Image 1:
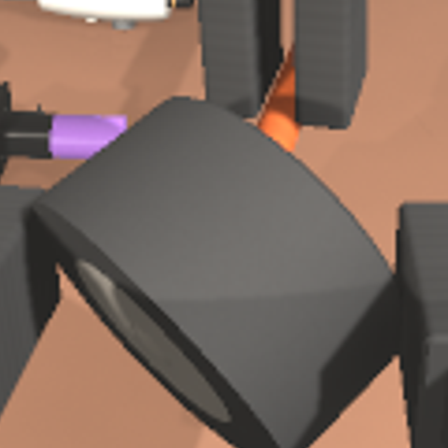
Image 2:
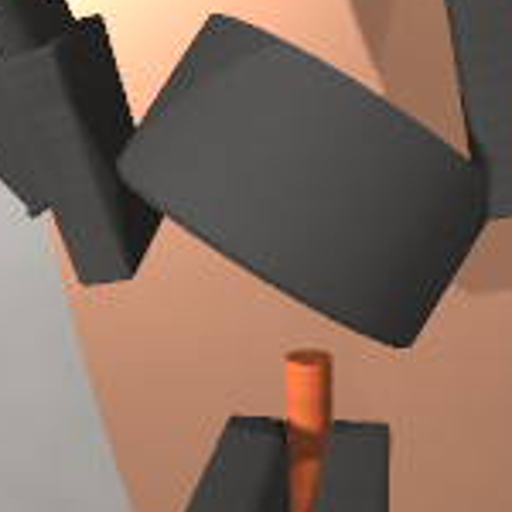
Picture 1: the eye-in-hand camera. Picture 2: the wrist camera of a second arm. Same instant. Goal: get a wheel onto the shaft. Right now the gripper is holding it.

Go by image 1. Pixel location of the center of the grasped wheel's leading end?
(277, 230)

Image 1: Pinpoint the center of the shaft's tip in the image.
(262, 169)

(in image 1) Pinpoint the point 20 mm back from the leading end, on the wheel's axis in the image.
(153, 341)

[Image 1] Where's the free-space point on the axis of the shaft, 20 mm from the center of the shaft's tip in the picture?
(217, 279)

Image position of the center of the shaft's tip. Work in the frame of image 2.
(309, 357)

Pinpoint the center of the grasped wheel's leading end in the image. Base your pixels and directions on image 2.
(261, 258)

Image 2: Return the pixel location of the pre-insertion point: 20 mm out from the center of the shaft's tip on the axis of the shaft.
(309, 196)

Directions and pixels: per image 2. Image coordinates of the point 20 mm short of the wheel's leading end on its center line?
(350, 114)

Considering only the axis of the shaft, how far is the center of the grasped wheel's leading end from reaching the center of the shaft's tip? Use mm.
13 mm

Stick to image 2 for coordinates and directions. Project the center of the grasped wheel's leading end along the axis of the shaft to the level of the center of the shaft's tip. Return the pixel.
(262, 361)

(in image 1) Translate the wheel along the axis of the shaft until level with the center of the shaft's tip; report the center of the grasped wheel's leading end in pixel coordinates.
(302, 161)

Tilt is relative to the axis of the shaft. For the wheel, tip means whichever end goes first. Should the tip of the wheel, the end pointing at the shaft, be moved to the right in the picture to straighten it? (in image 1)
No

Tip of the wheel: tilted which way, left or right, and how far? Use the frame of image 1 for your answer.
25° to the right

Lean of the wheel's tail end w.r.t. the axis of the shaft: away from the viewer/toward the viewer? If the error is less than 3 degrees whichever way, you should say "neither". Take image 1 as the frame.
away

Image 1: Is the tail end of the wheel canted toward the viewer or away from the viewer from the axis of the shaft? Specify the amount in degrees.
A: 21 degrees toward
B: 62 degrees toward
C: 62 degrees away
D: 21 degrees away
D

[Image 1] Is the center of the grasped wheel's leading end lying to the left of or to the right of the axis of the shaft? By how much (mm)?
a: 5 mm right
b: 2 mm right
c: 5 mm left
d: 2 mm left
a

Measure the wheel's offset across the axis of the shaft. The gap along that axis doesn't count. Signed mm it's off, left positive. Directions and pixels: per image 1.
-5 mm

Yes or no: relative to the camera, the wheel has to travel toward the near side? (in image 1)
No

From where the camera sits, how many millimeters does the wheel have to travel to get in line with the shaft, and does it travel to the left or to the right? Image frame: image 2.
6 mm, to the right
